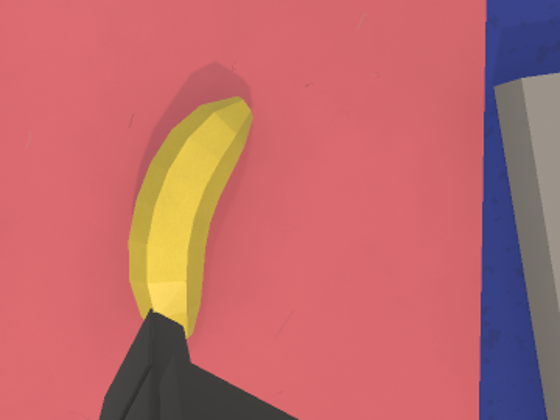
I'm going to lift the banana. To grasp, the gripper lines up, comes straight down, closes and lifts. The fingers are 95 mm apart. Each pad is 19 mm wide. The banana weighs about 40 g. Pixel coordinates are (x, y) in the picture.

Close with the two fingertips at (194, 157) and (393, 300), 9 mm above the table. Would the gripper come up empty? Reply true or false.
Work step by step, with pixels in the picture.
Way in: a finger hits the banana at (181, 175).
Answer: true
